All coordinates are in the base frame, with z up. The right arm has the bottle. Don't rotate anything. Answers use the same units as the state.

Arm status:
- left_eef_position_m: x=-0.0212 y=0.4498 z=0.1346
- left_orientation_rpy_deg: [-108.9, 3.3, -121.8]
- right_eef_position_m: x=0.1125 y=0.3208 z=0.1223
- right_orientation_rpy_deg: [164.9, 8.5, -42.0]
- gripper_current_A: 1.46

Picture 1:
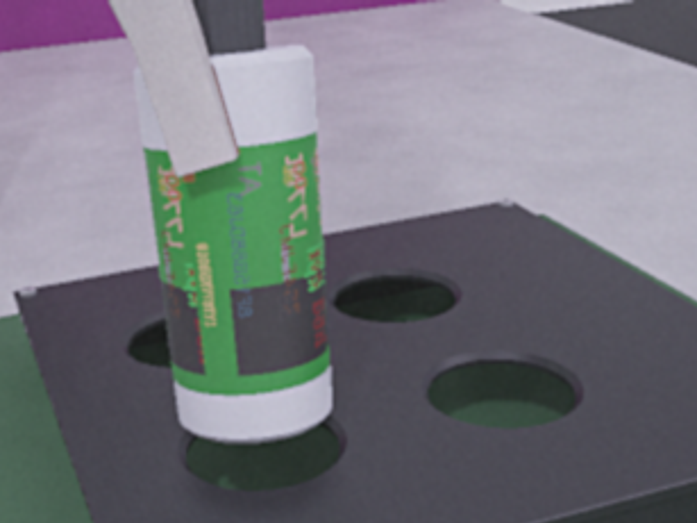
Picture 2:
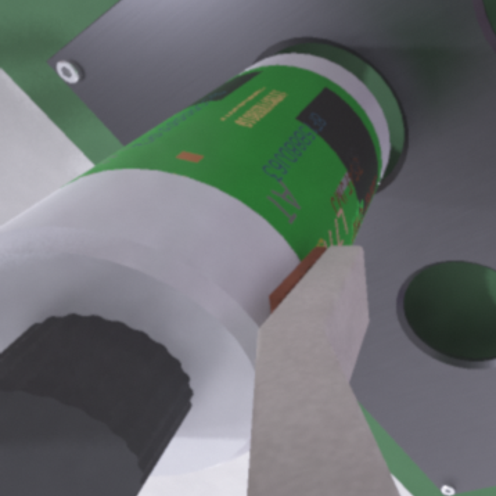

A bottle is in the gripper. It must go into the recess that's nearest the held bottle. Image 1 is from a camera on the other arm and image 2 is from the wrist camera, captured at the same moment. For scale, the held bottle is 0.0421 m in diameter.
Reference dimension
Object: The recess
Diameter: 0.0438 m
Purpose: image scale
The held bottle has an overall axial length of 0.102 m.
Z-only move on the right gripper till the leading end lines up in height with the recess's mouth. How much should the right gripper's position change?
x=0.0000 y=0.0000 z=-0.0088
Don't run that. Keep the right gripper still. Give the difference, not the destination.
x=0.0000 y=0.0000 z=0.0000
